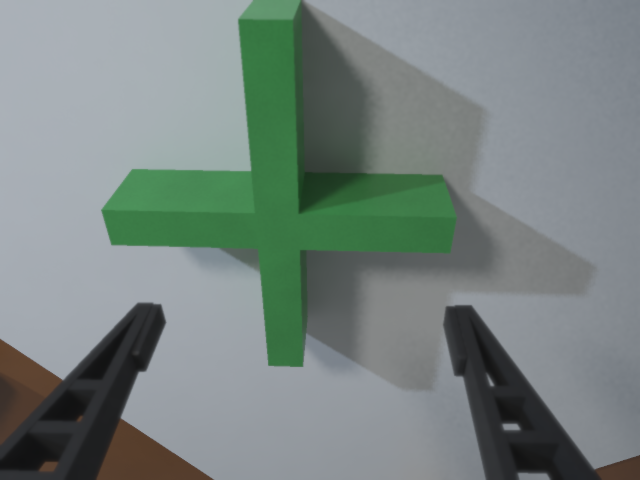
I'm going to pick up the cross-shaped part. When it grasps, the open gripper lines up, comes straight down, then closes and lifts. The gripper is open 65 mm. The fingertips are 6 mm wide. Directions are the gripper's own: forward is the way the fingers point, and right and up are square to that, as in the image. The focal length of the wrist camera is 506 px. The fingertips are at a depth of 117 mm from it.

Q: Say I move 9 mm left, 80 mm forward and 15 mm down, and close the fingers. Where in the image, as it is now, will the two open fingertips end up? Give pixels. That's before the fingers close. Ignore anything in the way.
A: (210, 197) and (381, 197)

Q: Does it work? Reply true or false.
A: false

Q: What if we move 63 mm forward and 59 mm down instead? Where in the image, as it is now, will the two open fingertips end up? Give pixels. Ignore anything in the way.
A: (240, 311) and (402, 313)

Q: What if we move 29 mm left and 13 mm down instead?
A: (62, 349) and (319, 353)

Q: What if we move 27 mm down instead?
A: (185, 388) and (432, 392)

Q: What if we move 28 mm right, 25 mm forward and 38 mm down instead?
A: (299, 346) and (508, 349)
